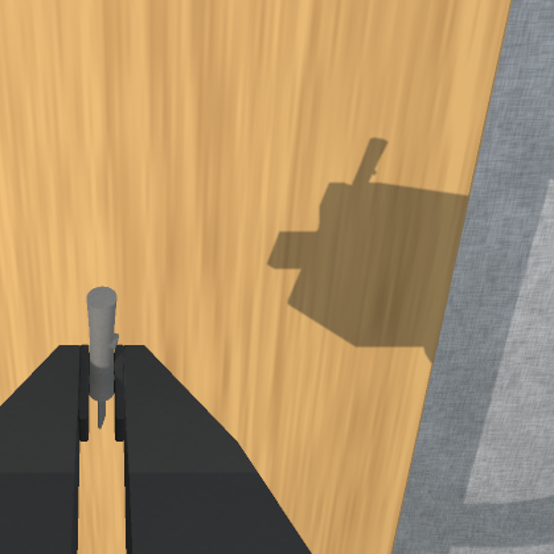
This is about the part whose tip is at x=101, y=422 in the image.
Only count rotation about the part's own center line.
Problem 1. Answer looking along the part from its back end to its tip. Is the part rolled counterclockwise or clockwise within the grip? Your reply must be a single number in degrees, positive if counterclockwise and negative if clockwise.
-16
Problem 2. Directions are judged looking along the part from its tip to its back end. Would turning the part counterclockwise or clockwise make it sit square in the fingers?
clockwise
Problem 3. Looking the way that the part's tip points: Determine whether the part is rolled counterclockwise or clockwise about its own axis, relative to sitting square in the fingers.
clockwise
